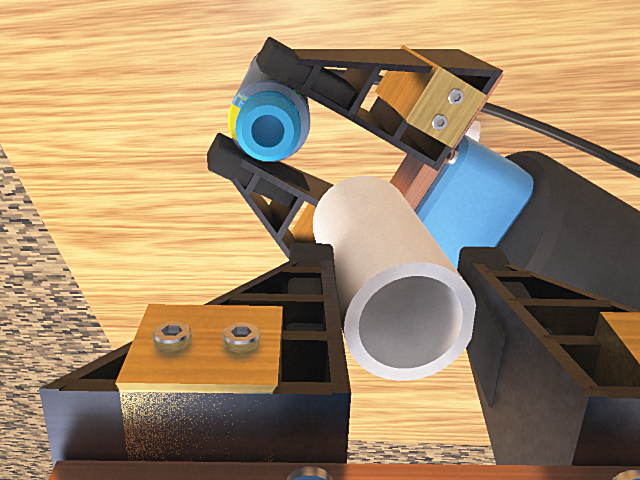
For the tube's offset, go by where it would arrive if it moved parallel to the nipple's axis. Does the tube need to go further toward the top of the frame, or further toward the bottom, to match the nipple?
Further toward the top
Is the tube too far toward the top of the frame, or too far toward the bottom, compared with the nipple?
Too far toward the bottom
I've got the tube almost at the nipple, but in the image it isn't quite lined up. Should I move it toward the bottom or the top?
top
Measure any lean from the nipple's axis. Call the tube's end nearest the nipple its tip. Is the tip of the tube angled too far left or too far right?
Too far left
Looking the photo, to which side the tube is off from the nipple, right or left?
Right
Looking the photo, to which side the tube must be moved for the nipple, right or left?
Left
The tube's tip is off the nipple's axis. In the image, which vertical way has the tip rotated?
Up
